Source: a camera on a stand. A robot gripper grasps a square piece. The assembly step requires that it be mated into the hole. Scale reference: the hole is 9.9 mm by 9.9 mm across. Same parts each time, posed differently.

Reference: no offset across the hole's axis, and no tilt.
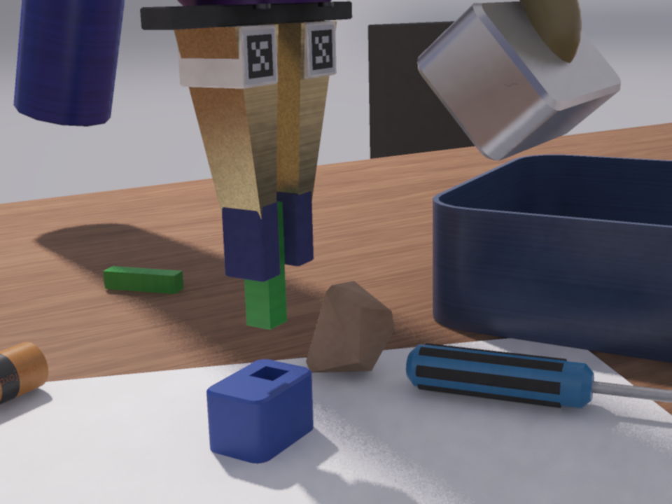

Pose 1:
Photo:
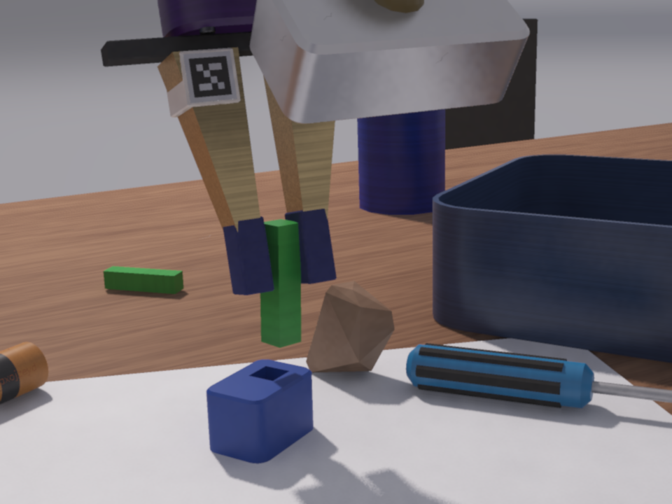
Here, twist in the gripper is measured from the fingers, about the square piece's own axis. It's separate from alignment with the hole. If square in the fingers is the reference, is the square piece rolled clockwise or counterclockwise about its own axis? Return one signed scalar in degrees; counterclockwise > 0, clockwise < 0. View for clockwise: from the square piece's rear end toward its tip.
+20

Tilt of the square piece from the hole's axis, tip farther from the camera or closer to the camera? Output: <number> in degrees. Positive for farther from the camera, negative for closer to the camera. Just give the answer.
-3

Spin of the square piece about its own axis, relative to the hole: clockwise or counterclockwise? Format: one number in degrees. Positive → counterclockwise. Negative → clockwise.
-14
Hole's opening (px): [269, 373]
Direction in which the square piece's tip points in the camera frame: [0.00, 0.98, 0.21]

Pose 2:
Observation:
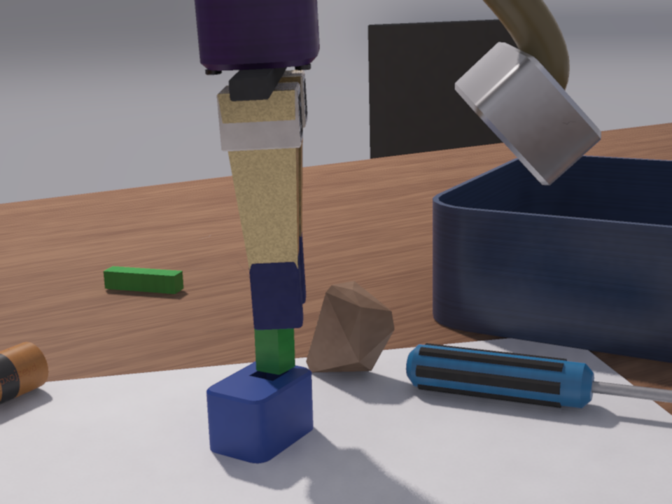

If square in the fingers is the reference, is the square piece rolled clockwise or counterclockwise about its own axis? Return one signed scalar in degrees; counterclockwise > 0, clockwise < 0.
-31

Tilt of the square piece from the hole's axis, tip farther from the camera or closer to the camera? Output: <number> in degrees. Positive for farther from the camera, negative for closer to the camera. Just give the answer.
-3

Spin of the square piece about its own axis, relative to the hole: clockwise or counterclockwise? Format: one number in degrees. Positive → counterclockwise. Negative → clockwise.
0
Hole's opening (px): [269, 373]
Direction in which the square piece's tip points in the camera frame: [0.03, 0.98, 0.20]

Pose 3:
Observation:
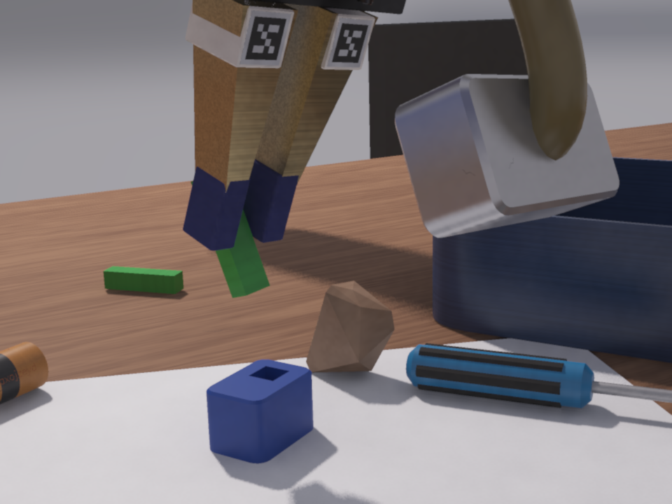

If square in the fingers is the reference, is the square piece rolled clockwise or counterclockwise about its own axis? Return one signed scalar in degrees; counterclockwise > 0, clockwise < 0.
-12

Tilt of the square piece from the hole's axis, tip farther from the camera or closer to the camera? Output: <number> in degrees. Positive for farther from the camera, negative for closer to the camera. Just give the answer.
-11

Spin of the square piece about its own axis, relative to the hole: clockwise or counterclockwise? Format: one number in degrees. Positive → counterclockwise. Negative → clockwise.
-21
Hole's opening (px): [269, 373]
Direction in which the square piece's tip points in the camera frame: [0.33, 0.94, 0.08]
